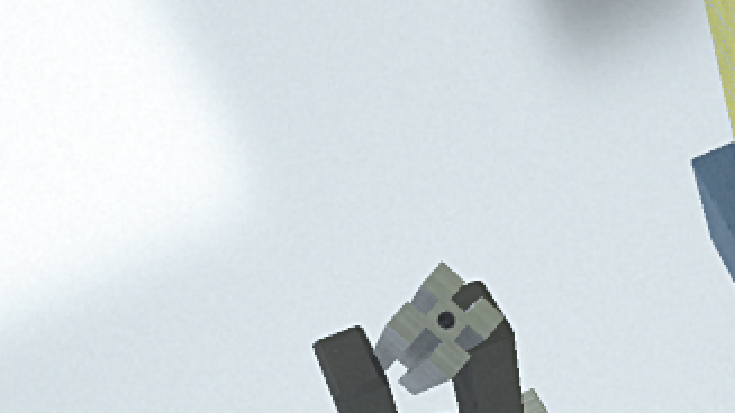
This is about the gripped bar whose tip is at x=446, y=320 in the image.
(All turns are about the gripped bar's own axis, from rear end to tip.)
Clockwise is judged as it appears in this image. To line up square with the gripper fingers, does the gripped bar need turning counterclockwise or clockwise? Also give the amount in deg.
27.5° clockwise
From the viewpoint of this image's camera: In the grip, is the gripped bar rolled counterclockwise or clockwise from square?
counterclockwise
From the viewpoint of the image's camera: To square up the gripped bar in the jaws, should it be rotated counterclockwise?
no
